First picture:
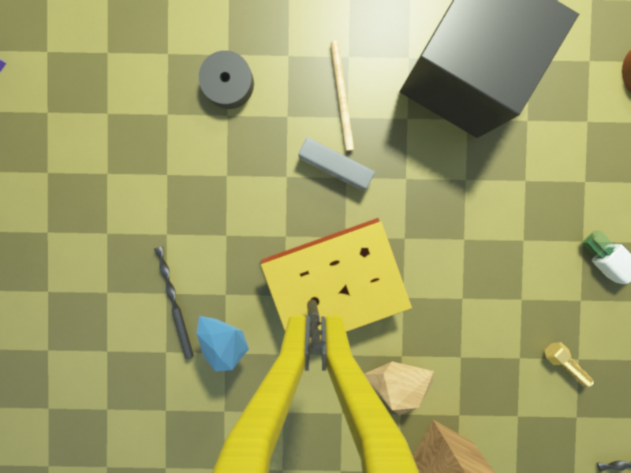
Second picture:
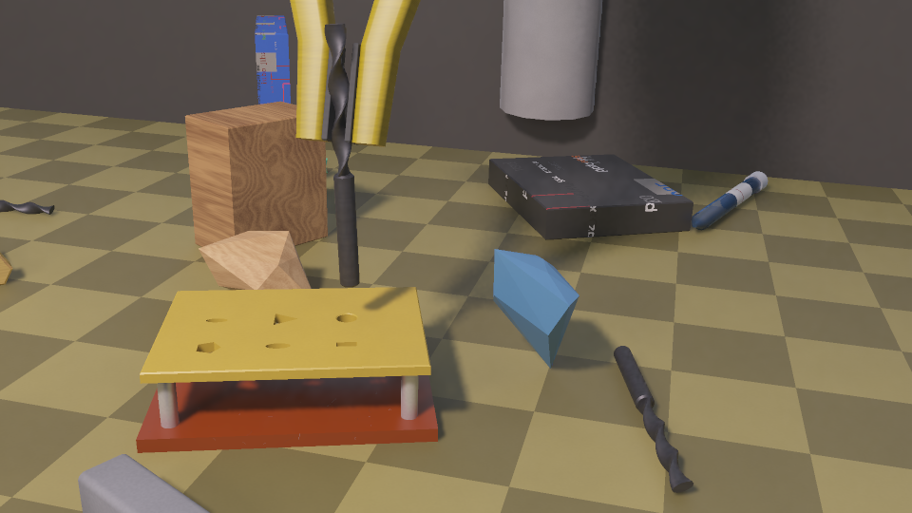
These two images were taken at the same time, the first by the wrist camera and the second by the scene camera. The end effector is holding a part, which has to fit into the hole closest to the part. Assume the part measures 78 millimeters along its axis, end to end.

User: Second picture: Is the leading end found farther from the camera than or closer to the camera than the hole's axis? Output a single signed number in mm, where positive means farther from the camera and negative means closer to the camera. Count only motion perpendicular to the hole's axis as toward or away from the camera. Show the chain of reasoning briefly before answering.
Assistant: Leading end at x=350, y=284, hole at x=346, y=317
Gap along the axis ≈ 11.8 mm
Pushed straight in, it lands at x=350, y=319
Its miss has a component of 2.0 px closer to the camera
Scale that way ≈ 1.35 px/mm
Offset = 2.0 / 1.35 = 1.5 mm
Final answer: -1.5

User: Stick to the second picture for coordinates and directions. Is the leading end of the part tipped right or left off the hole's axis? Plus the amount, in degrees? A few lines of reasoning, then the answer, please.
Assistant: Leading end at x=350, y=284
50 mm back along its center line: x=340, y=123
If it were straight, that would be at x=347, y=123
The difference has a component of 6.9 px left
At about 3.52 px/mm, that's 6.9 / 3.52 = 2.0 mm
Its rear end leans asin(2.0 / 50) = 2° that way, so its leading end points right
Final answer: 2° right

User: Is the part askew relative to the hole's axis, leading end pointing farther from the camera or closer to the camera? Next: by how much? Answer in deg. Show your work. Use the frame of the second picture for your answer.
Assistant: Leading end at x=350, y=284
50 mm back along its center line: x=340, y=123
If it were straight, that would be at x=347, y=123
The difference has a component of 0.6 px farther from the camera
At about 0.76 px/mm, that's 0.6 / 0.76 = 0.8 mm
Its rear end leans asin(0.8 / 50) = 1° that way, so its leading end points closer to the camera
Final answer: 1° closer

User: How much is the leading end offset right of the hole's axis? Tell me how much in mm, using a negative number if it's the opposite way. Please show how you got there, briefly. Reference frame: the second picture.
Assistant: Leading end at x=350, y=284, hole at x=346, y=317
Gap along the axis ≈ 11.8 mm
Pushed straight in, it lands at x=350, y=319
Its miss has a component of 3.8 px right
Scale that way ≈ 3.23 px/mm
Offset = 3.8 / 3.23 = 1.2 mm
Final answer: 1.2

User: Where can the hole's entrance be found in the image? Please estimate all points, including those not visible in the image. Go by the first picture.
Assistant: x=314, y=302

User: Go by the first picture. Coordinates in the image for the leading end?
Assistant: x=311, y=304

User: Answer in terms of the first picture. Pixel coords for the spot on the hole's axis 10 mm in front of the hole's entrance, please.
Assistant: x=314, y=305

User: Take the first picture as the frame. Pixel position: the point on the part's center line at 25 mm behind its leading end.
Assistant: x=313, y=314

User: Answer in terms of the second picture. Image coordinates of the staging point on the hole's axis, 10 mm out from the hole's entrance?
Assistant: x=346, y=288

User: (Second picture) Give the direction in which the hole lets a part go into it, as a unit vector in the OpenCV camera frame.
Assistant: [-0.03, 0.93, 0.36]

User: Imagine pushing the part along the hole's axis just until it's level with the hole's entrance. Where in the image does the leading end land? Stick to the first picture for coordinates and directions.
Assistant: x=311, y=300

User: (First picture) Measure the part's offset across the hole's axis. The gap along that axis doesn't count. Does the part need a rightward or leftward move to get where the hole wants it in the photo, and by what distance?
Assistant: Rightward, 1.6 mm

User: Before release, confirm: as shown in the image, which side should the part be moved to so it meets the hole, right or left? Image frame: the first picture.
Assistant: Right
